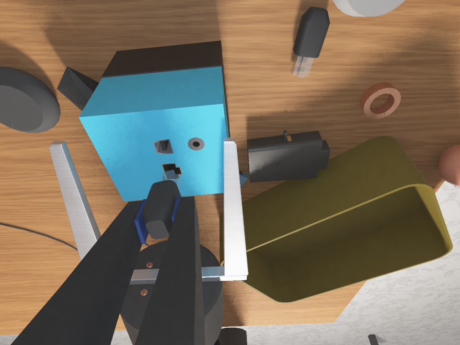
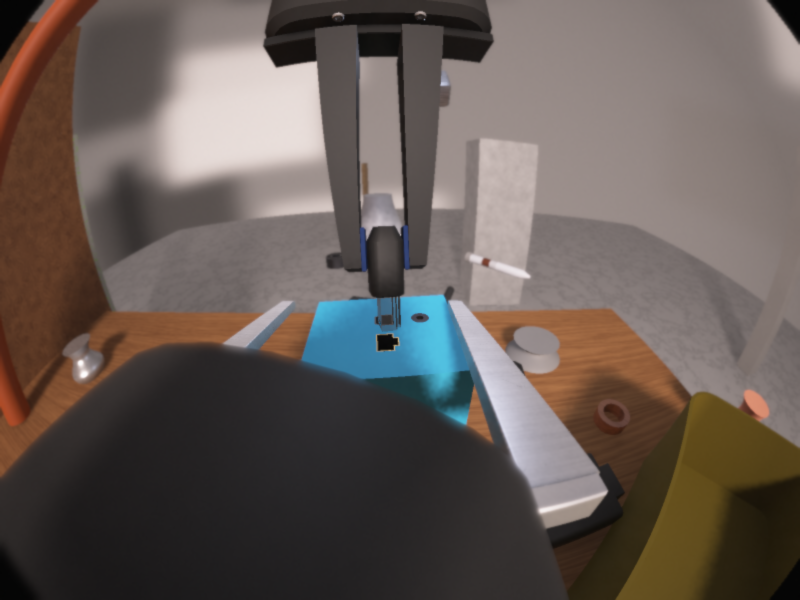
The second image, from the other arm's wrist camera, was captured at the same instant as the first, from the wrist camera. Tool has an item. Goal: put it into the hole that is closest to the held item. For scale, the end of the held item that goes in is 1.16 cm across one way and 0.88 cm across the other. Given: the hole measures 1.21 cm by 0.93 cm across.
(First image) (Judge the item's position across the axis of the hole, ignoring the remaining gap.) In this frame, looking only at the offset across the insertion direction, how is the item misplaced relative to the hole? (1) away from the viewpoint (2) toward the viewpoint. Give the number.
2
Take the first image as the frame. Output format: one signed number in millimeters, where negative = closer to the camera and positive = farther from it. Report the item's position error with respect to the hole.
-1.4
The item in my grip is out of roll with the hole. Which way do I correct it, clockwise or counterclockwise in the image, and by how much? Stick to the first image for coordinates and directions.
Clockwise, by 8°.
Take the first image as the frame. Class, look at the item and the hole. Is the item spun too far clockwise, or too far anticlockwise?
anticlockwise
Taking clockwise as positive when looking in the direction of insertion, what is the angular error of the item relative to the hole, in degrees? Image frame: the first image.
-8°
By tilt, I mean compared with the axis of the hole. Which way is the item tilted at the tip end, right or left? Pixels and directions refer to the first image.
Right
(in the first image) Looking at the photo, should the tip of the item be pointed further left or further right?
It should be pointed further left.
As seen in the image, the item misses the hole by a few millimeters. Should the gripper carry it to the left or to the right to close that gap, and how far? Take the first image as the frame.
To the left, 1.0 mm
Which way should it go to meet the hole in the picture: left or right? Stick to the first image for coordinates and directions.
Left
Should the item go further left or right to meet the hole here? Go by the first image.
left
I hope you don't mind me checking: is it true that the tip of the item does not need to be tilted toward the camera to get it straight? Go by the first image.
No
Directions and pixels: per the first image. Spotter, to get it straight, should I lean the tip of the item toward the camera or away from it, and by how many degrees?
Toward the camera, 14°
